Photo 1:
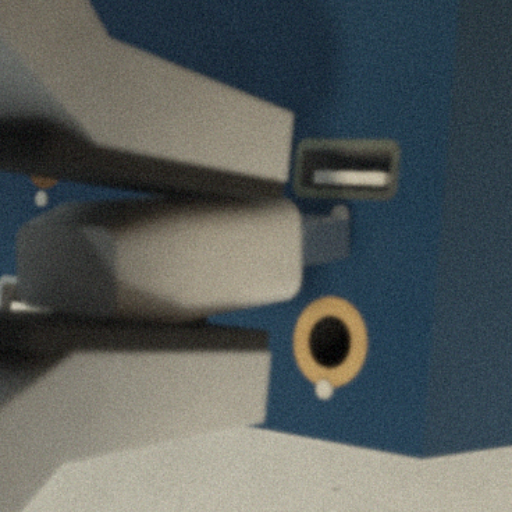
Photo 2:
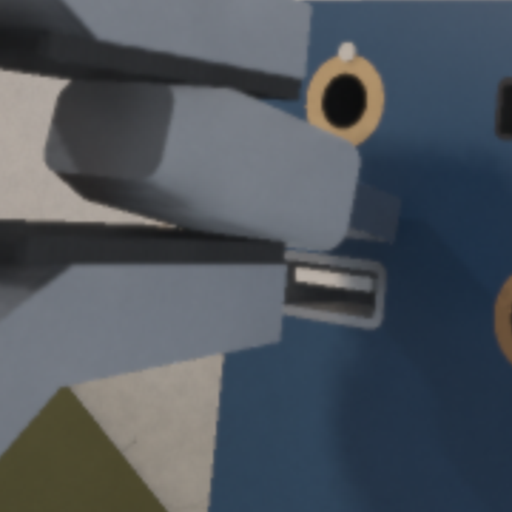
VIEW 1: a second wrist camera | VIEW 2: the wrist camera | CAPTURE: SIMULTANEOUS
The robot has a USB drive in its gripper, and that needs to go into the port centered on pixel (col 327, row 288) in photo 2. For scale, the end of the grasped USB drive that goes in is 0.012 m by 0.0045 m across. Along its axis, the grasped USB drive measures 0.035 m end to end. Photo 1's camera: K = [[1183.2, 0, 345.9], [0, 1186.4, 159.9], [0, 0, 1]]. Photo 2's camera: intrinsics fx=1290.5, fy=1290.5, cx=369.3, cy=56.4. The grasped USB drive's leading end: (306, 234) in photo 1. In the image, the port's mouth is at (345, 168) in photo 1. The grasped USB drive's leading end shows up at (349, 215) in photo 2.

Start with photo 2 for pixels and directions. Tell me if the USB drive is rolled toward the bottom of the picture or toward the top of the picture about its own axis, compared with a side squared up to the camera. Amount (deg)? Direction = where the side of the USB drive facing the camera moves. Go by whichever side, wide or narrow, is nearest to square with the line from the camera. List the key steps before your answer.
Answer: Across its tip, its midline runs from (345, 237) to (353, 193)
Square to the camera, that would run from (341, 236) to (357, 194)
So it's rolled about 11° toward the top of the picture
Answer: Up, 11 degrees
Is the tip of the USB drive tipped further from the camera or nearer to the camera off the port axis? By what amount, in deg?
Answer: Further, 1 degree
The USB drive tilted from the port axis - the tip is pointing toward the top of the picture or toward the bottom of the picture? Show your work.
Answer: Tip at (349, 215)
30 mm back along its center line: (151, 144)
If it were straight, that would be at (138, 204)
The difference has a component of 60.1 px toward the top of the picture
At about 12.21 px/mm, that's 60.1 / 12.21 = 4.9 mm
Its rear end leans asin(4.9 / 30) = 9° that way, so its tip points toward the bottom of the picture
Answer: Down
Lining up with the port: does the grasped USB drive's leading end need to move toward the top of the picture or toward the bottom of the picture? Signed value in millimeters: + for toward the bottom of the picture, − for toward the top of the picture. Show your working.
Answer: Tip at (349, 215), port at (327, 288)
Gap along the axis ≈ 1.8 mm
Pushed straight in, it lands at (359, 215)
Its miss has a component of 72.8 px toward the top of the picture
Scale that way ≈ 9.88 px/mm
Offset = 72.8 / 9.88 = 7.4 mm
Answer: 7.4
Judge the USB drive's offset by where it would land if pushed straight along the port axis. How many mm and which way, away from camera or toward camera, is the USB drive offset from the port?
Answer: 3.9 mm toward the camera.
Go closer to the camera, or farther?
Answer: Farther.
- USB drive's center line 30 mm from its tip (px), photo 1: (108, 262)
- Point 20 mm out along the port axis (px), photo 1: (231, 143)
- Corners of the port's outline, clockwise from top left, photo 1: (303, 147), (392, 148), (389, 191), (300, 188)
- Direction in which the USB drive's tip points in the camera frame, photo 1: [0.58, -0.04, 0.81]
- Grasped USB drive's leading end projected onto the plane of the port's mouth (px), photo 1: (316, 235)
